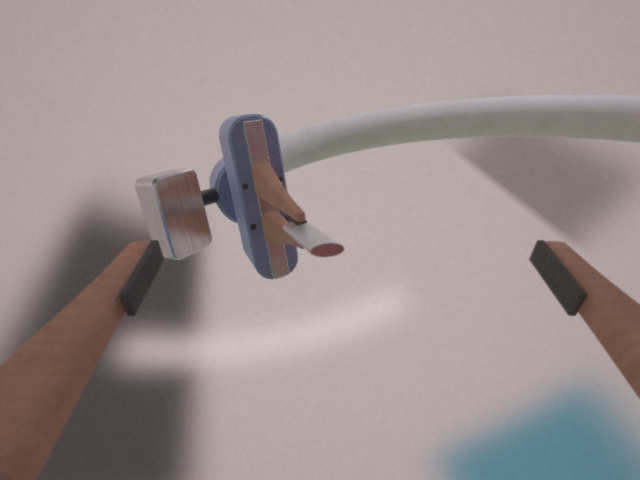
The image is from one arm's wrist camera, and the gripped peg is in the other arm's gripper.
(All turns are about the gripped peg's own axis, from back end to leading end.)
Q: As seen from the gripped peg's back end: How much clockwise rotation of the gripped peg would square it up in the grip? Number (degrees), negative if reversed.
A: 11.3
